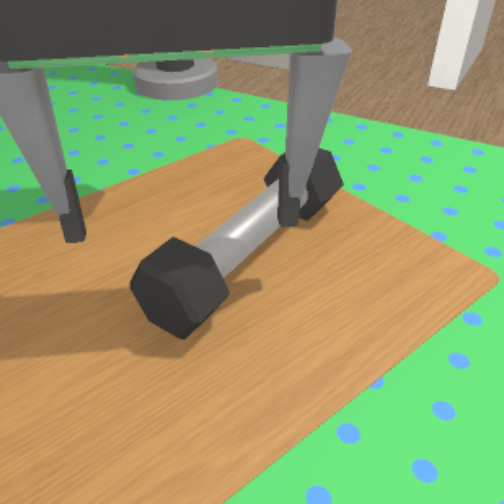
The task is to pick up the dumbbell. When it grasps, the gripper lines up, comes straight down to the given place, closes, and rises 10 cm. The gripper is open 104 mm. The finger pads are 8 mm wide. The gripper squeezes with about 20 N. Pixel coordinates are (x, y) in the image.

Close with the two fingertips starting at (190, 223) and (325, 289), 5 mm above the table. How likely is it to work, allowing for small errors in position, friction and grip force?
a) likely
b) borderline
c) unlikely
a
